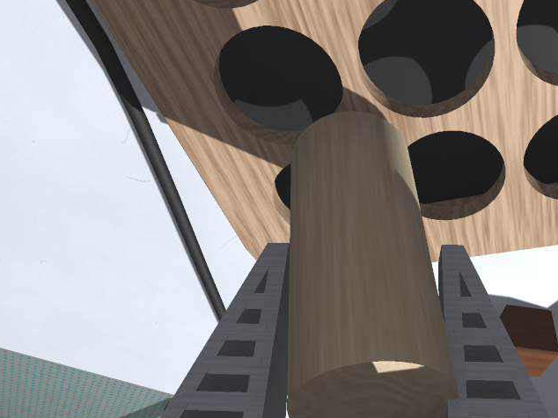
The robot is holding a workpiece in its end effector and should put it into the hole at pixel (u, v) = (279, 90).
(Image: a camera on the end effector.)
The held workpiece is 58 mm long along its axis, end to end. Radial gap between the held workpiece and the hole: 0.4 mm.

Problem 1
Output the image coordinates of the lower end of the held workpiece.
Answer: (350, 163)
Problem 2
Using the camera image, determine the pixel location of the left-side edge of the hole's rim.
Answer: (213, 75)
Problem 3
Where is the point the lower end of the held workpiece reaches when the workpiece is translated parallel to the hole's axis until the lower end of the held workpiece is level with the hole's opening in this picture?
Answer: (351, 148)
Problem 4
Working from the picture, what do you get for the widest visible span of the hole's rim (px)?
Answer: 135
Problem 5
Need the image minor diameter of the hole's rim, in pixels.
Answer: 112
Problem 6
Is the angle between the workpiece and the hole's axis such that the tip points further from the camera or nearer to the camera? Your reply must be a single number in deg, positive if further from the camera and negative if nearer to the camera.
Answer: 2
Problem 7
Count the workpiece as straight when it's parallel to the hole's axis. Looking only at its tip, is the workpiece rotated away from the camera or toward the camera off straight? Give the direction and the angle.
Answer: Away from the camera, 2°
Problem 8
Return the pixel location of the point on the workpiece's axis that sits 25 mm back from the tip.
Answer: (358, 246)
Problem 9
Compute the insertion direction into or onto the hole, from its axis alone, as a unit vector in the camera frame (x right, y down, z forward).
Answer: [0.04, -0.77, 0.63]
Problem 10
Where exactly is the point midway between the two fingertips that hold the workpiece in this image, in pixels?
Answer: (365, 252)
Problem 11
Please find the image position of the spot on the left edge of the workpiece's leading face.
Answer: (291, 155)
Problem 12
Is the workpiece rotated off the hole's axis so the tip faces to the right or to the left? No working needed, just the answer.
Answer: left
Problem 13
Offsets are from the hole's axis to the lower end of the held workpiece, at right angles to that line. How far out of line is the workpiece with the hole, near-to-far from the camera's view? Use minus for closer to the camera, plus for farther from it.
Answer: +10.0 mm
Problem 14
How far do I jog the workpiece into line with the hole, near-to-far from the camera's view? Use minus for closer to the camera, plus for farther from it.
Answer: -10.0 mm
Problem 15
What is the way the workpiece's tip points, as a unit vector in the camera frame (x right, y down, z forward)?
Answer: [-0.08, -0.77, 0.63]
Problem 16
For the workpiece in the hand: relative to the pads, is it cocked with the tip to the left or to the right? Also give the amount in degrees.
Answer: 7° left
